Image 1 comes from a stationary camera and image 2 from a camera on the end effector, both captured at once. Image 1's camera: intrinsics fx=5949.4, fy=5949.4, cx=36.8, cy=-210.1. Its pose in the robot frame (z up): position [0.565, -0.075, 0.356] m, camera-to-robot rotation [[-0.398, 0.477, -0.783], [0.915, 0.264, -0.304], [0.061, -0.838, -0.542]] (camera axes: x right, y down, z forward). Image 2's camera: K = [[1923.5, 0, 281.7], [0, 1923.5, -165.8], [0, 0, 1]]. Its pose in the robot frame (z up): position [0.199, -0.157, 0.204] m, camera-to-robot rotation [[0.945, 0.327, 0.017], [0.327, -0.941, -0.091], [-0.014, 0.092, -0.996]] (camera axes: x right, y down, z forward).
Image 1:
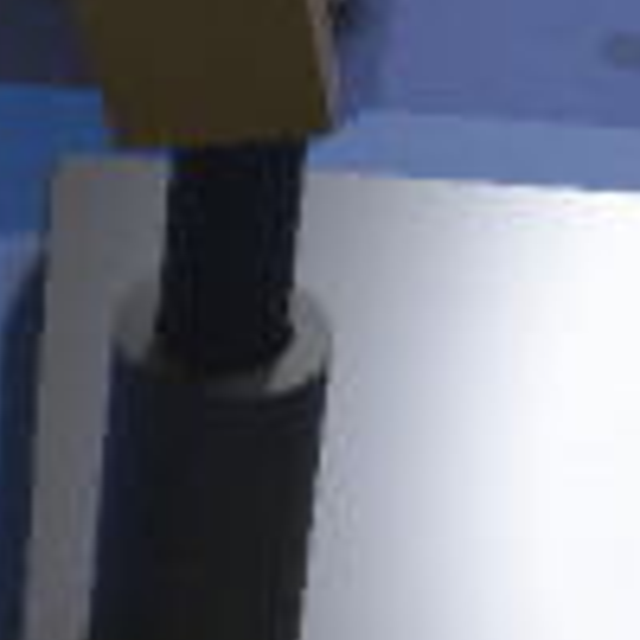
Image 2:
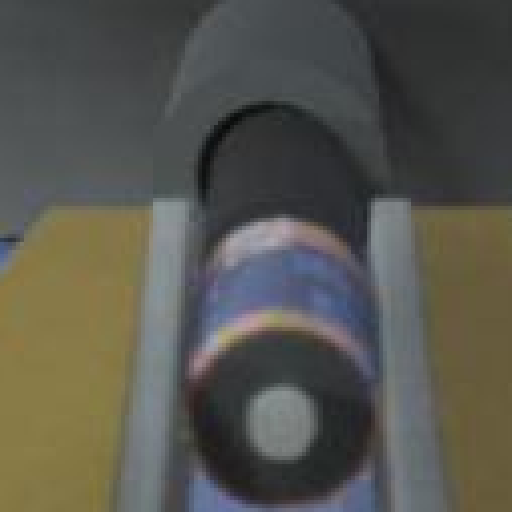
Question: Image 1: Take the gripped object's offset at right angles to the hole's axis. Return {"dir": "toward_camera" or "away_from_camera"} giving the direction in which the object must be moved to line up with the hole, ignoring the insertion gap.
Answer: {"dir": "away_from_camera"}
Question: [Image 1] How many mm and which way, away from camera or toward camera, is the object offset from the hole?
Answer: 1 mm toward the camera.
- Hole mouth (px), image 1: (223, 328)
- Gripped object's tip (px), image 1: (222, 333)
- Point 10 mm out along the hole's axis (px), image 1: (233, 228)
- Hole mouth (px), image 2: (270, 175)
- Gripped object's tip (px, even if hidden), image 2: (282, 178)
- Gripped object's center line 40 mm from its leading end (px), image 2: (282, 386)
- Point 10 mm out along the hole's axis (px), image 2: (267, 214)
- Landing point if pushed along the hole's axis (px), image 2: (282, 177)
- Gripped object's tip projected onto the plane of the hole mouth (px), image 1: (222, 335)
